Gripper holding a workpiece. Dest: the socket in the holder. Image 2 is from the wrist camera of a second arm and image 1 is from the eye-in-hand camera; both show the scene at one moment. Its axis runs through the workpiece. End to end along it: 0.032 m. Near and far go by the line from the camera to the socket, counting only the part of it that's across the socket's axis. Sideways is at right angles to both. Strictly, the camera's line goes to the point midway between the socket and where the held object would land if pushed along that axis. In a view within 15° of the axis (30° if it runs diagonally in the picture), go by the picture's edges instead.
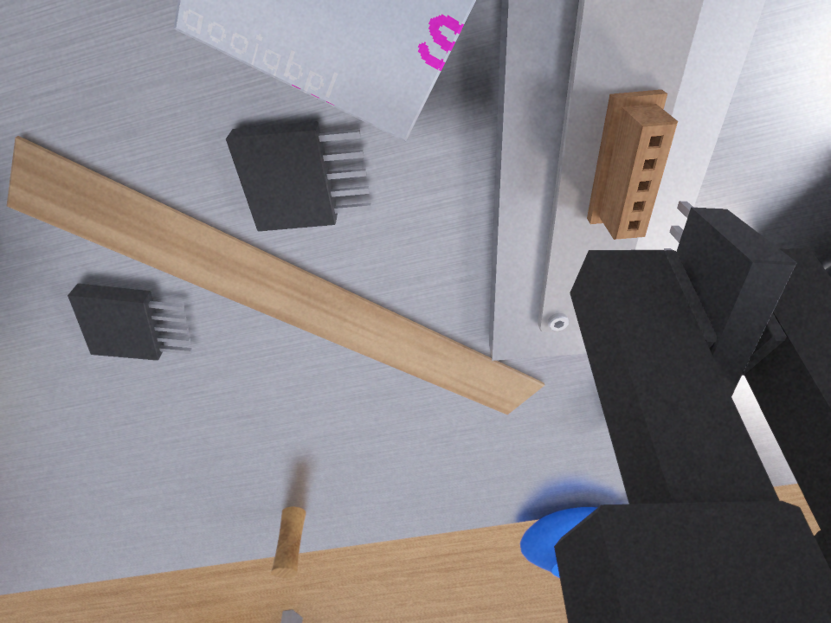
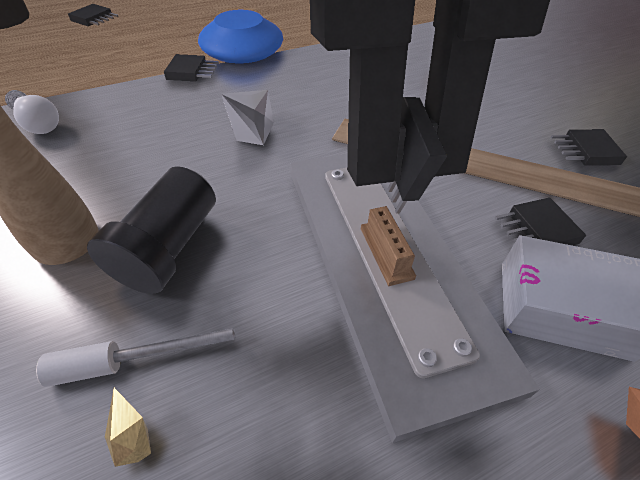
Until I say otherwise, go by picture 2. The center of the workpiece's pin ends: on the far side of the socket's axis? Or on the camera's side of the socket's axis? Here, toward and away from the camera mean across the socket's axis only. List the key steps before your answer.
Picture 2: leading end at [389, 190], socket at [391, 230]
Picture 1: leading end at [666, 251], socket at [643, 186]
Let g be the gap along the axis, d the offset away from picture 2's camera, and s the offset to the right in picture 2
s ≈ -4.0 mm
In picture 2 it looks 14.9 mm out along the axis: 0.68 g + 0.73 d + 0.01 s = 14.9
In picture 1 it looks -4.7 mm across the axis (right is positive): -0.97 d - 0.25 s = -4.7
Solving: g = 15.7 mm, d = 5.9 mm
So: far side
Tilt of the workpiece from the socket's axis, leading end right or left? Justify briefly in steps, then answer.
Leading end at [389, 190]
30 mm back along its center line: [421, 130]
If it were straight, that would be at [403, 121]
The difference has a component of 19.3 px right
At about 3.16 px/mm, that's 19.3 / 3.16 = 6.1 mm
Its back end leans asin(6.1 / 30) = 12° that way, so its leading end points left
So: left
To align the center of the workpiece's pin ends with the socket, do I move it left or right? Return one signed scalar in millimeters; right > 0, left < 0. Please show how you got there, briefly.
Leading end at [389, 190], socket at [391, 230]
Gap along the axis ≈ 15.7 mm
Pushed straight in, it lands at [383, 218]
Its miss has a component of 9.9 px left
Scale that way ≈ 2.5 px/mm
Offset = 9.9 / 2.5 = 4.0 mm
So: 4.0
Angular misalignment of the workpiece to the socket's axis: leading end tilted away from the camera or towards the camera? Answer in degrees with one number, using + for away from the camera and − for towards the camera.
5
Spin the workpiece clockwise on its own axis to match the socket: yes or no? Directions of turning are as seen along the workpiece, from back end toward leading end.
no
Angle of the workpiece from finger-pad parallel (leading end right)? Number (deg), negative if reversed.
-8
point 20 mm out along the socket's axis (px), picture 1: [684, 233]
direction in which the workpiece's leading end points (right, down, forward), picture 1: [0.11, -0.52, 0.85]
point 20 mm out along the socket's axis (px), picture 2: [400, 194]
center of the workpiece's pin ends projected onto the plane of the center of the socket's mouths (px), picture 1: [637, 214]
